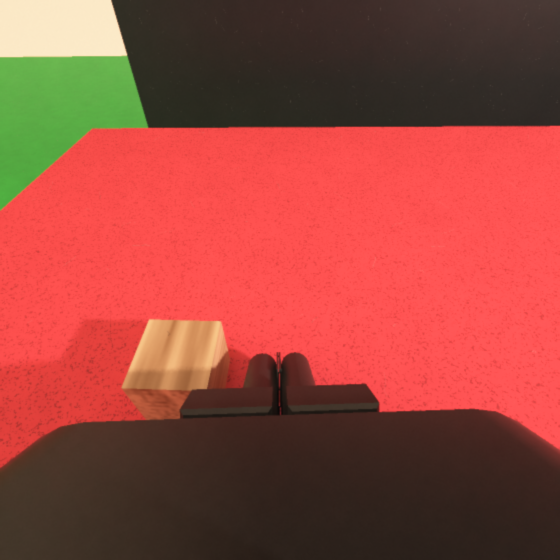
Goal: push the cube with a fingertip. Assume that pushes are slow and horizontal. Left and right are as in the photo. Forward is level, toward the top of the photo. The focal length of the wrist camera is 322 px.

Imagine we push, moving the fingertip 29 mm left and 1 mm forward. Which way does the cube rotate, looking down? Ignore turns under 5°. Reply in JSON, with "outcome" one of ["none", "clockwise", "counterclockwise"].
{"outcome": "none"}

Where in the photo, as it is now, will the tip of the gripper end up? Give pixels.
(214, 376)

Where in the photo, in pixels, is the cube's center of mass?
(184, 371)

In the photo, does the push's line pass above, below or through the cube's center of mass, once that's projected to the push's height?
Through it

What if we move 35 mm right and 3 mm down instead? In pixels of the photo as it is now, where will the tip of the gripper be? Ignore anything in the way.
(357, 381)

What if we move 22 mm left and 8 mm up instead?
(225, 369)
